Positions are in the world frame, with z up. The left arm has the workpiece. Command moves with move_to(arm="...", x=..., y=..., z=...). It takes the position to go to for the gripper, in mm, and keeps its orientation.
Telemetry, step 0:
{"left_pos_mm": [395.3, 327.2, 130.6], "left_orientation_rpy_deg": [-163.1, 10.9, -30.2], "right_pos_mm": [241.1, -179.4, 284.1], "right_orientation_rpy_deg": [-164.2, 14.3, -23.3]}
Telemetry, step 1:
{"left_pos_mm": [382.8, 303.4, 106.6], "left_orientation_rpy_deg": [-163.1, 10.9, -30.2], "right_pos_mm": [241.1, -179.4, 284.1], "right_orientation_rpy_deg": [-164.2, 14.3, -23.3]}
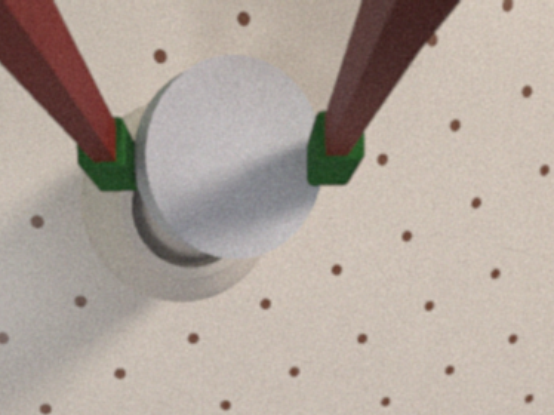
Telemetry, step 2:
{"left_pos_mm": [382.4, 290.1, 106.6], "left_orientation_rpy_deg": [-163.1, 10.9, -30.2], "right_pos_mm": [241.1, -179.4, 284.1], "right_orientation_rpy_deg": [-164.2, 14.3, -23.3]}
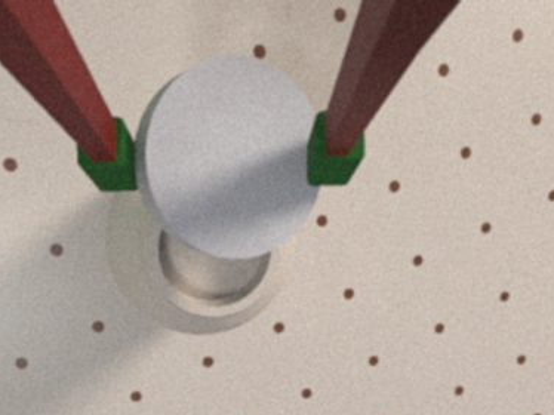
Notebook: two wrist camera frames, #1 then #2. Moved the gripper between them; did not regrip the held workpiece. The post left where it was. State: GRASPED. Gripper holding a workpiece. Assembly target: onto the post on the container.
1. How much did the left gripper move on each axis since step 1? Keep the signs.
[-0.4, -13.3, 0.0]
